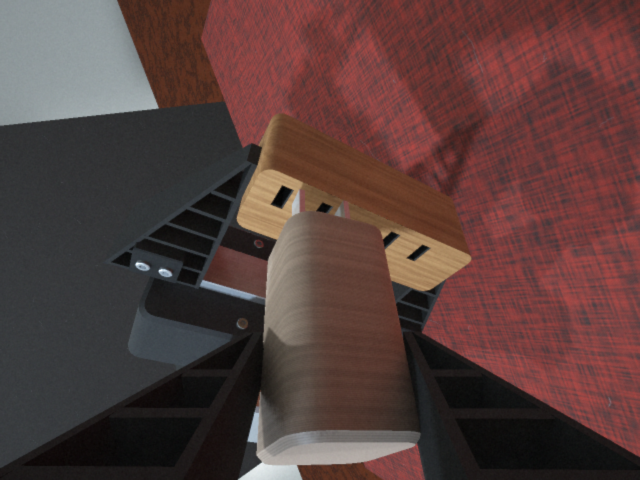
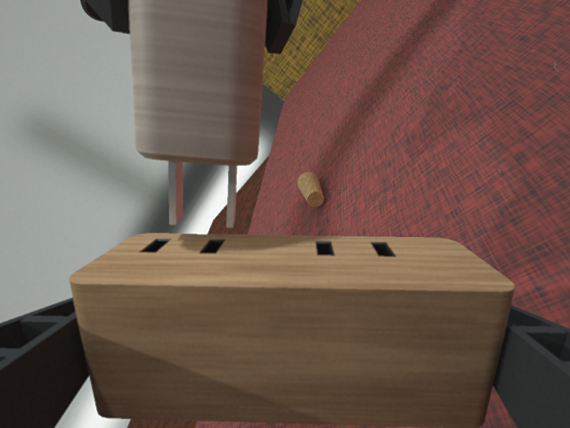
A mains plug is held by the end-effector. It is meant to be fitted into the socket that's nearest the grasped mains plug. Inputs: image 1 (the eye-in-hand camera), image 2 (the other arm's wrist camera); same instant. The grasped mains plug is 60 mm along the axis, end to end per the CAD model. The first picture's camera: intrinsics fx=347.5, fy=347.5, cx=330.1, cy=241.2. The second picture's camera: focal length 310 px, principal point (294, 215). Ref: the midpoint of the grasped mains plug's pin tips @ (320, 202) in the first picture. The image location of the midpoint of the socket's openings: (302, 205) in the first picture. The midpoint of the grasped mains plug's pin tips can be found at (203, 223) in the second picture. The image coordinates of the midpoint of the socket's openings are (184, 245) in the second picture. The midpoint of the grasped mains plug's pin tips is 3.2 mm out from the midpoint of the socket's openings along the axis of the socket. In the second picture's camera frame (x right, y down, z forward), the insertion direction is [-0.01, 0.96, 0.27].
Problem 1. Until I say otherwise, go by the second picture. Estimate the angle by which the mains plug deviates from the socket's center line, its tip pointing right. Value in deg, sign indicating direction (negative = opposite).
-5

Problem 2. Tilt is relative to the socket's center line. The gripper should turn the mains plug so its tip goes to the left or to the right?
So the tip goes to the right.

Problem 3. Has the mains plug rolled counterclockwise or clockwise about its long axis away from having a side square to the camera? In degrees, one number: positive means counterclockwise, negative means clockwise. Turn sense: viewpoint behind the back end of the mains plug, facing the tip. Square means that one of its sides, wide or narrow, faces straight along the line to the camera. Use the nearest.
-10

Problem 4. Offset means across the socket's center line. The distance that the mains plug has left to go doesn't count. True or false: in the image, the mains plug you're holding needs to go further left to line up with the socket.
True

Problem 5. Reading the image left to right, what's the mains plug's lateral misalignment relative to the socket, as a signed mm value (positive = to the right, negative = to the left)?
+4.7 mm

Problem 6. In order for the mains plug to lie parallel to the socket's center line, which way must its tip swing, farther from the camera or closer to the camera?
closer

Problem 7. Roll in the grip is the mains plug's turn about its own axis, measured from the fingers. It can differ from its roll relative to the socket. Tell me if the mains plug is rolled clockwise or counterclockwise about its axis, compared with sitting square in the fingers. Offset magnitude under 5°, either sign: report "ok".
clockwise

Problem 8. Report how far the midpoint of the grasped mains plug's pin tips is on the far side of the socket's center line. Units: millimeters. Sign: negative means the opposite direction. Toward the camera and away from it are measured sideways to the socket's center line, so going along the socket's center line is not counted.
+5.2

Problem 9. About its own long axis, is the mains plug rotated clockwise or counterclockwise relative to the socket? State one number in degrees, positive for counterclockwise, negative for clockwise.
+7
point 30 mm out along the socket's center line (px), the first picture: (293, 293)
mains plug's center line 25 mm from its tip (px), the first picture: (324, 278)
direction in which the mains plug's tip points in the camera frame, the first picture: [-0.06, -0.78, 0.62]
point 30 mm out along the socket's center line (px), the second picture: (171, 102)
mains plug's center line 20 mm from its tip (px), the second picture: (205, 137)
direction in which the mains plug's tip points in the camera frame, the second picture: [-0.09, 0.96, 0.27]
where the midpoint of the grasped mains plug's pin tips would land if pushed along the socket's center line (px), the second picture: (204, 235)
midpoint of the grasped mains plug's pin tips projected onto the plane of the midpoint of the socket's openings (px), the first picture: (320, 194)

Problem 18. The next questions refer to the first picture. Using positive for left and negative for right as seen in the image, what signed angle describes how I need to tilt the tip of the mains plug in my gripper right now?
-4°

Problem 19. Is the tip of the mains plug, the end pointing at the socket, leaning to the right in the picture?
No
